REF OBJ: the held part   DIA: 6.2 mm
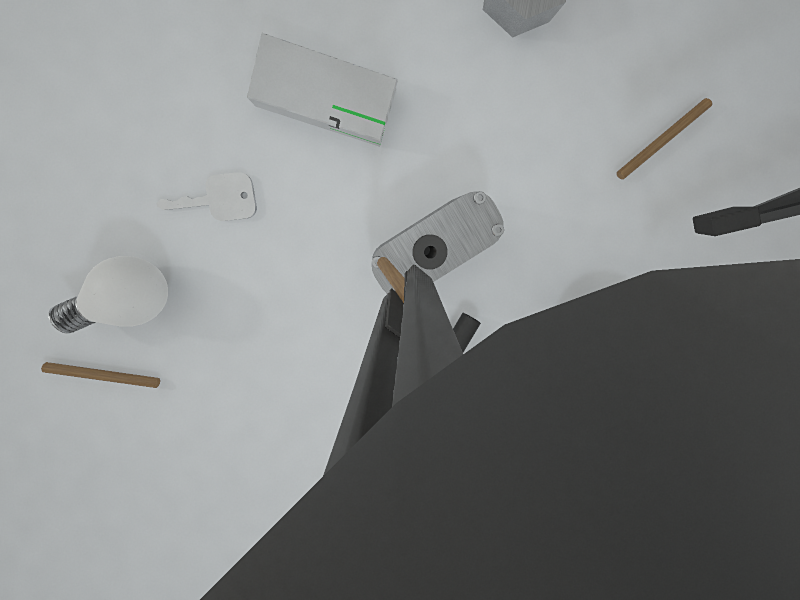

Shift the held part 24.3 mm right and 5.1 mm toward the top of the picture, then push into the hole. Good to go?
Not yet. Tilt the held part's back end 8 degrees left and 7 degrees toward the top of the picture, pivoting on its tip. Then make that move, and push it straight in.
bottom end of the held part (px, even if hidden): (383, 262)
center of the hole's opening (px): (430, 252)
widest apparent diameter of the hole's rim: 13 px
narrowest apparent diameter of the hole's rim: 13 px
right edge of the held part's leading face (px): (388, 262)
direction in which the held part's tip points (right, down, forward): [-0.19, -0.28, 0.94]
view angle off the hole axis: 8 degrees
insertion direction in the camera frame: [-0.06, -0.17, 0.98]
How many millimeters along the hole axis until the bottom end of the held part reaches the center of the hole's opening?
Can't tell exactly when looking along the axis: probably 0 to 17 mm. A look from the side would settle it.
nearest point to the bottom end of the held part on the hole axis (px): (431, 252)
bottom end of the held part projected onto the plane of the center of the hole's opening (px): (382, 262)
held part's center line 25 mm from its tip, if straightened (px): (384, 267)
